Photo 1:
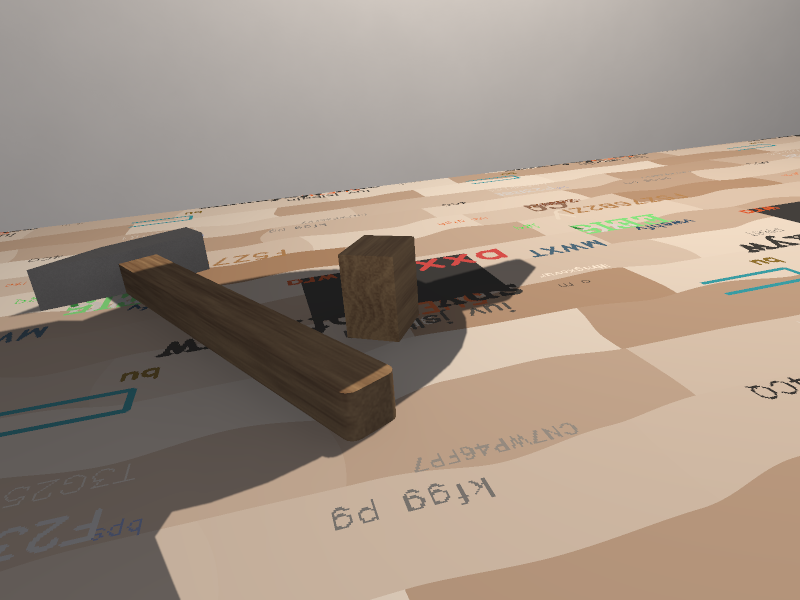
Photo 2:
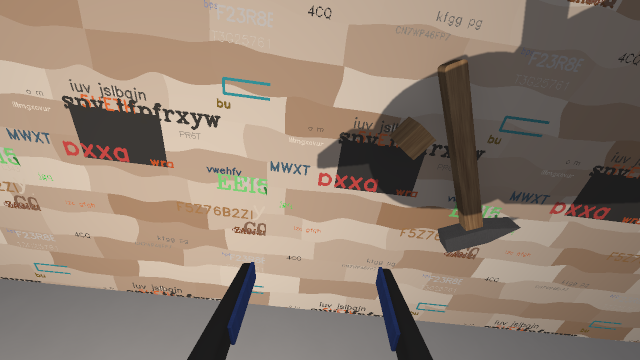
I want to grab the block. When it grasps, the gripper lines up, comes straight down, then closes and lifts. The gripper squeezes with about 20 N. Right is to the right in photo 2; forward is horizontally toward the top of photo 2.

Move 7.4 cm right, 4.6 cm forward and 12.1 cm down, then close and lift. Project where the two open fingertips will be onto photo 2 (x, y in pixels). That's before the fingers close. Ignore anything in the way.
[362, 133] and [436, 136]

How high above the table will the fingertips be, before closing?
1.6 cm

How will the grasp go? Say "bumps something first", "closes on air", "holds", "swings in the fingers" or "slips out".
holds

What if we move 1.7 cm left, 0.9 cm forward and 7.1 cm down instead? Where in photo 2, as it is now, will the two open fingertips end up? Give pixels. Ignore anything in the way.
[256, 193] and [340, 196]
